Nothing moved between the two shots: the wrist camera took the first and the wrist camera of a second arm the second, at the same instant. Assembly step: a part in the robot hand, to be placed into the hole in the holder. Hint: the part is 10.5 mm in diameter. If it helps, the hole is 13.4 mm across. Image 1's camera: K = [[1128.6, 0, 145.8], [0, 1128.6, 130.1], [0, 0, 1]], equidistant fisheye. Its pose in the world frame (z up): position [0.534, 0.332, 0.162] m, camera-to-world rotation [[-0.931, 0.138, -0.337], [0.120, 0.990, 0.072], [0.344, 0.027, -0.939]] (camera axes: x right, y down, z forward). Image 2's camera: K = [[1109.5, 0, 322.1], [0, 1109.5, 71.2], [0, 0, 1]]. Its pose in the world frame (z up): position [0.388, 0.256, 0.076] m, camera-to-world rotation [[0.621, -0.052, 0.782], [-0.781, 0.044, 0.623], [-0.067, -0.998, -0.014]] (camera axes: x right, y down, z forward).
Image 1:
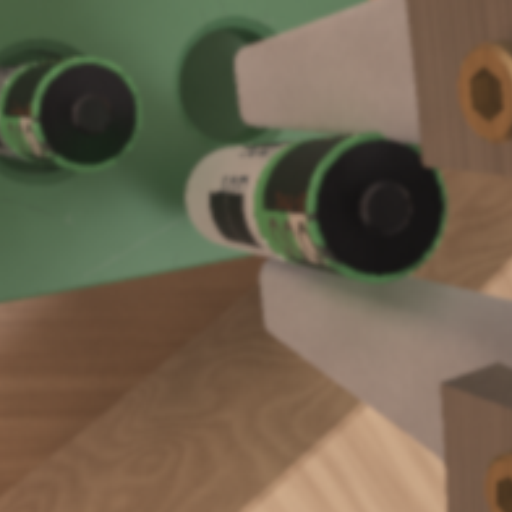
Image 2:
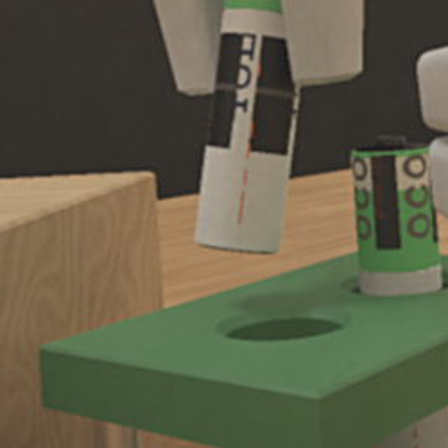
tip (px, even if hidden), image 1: [233, 196]
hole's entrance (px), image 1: [237, 85]
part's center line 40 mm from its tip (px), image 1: [361, 206]
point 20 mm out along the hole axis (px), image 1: [323, 83]
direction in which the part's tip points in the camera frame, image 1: [-0.16, 0.04, 0.99]
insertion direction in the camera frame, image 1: [-0.34, -0.03, 0.94]
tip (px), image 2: [236, 248]
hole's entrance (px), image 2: [284, 322]
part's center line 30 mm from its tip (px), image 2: [267, 6]
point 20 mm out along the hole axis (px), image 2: [272, 145]
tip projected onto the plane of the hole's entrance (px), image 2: [240, 304]
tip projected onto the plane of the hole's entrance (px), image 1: [207, 191]
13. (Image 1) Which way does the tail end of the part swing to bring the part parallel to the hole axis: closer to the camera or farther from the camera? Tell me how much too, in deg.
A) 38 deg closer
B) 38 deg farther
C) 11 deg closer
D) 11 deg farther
D
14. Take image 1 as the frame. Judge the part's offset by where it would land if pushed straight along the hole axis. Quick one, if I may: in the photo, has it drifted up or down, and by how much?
Down, 12.2 mm
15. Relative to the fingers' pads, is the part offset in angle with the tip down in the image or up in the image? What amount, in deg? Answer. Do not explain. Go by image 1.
down, 7 deg
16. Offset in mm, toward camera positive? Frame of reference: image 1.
2.5 mm
